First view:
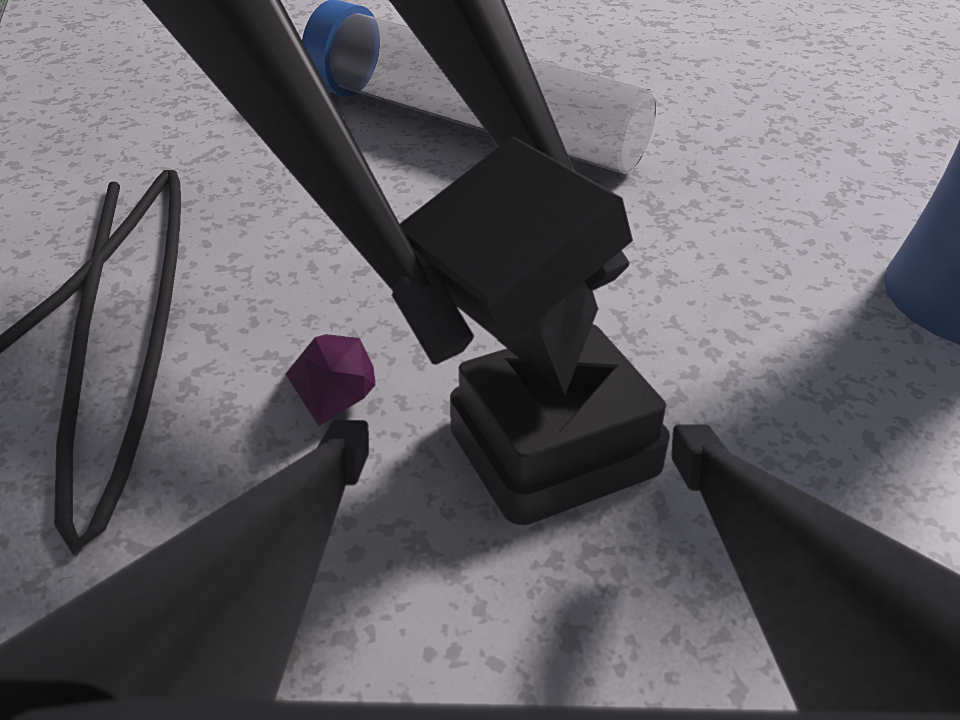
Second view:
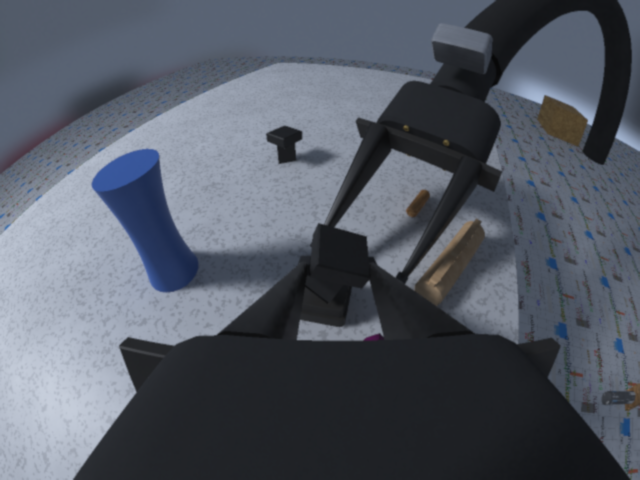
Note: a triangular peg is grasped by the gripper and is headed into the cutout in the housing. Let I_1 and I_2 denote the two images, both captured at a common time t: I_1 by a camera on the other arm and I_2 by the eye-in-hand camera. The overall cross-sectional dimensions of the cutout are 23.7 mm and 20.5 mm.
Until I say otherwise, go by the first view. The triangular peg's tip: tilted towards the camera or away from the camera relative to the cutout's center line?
away
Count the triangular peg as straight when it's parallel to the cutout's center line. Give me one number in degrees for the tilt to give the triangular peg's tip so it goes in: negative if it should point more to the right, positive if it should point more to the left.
+16°
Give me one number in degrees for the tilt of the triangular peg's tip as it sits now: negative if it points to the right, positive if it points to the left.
-16°
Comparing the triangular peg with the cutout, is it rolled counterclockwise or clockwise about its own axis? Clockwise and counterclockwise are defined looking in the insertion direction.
counterclockwise
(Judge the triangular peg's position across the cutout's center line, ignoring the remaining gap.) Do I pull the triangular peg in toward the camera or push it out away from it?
Pull it in toward the camera, 3.4 mm.
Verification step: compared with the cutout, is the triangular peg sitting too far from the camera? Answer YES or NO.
YES
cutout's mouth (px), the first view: (560, 383)
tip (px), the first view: (553, 347)
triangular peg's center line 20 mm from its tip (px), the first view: (528, 284)
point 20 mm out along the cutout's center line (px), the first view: (567, 310)
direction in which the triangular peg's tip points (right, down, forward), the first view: [0.30, 0.60, 0.74]
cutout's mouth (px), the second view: (321, 287)
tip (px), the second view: (320, 285)
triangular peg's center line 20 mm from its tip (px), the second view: (331, 268)
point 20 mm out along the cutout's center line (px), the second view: (321, 268)
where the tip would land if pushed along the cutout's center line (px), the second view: (320, 292)
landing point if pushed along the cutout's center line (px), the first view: (550, 372)
